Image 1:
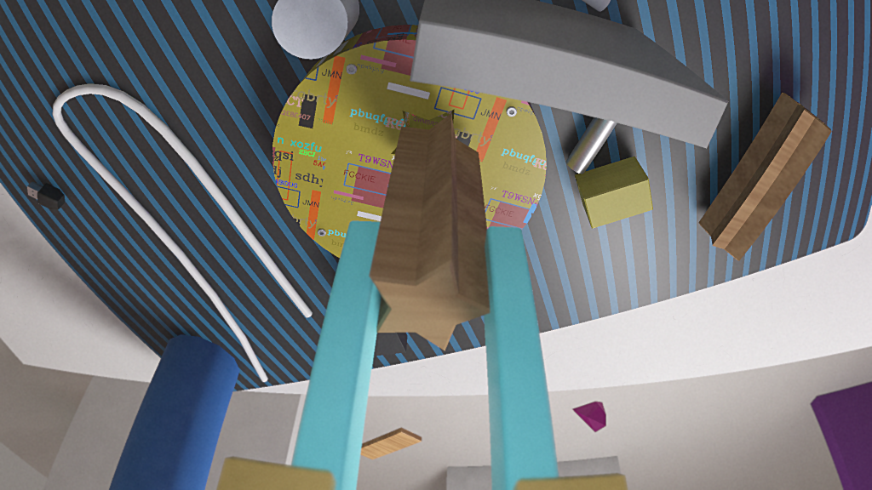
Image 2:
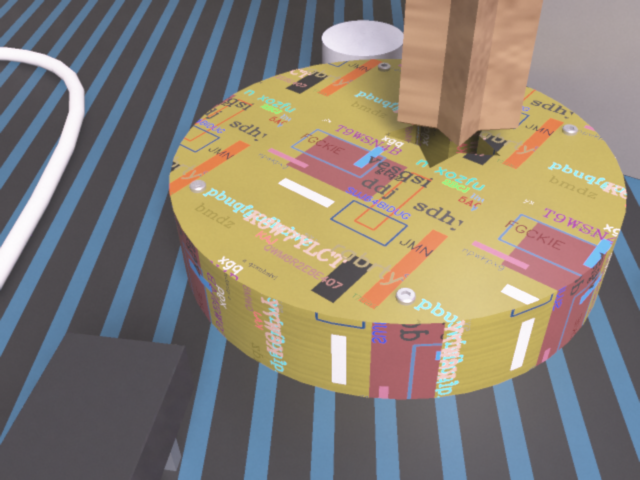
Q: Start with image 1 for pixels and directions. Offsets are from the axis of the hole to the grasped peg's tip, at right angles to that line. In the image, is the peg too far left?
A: No
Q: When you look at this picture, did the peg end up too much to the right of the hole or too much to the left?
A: right
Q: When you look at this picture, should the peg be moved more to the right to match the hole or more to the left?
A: left
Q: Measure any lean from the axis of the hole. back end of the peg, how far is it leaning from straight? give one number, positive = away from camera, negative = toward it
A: -2°
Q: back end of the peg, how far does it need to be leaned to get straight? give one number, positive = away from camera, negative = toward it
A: +2°
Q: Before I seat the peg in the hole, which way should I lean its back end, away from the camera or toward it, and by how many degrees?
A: Away from the camera, by 2 degrees.
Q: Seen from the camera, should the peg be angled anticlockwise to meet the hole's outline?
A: No
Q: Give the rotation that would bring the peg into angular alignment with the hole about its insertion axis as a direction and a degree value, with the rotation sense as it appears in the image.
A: clockwise 14 deg
